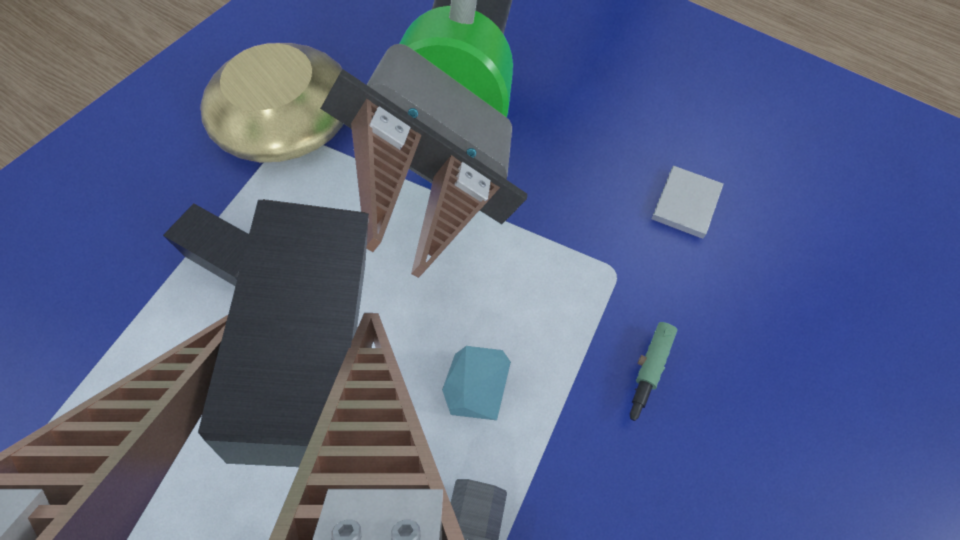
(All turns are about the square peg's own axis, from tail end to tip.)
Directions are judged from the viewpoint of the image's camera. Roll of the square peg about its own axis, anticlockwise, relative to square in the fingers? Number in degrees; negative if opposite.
-12.0

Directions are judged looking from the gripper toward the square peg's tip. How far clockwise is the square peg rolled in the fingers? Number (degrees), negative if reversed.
12.0
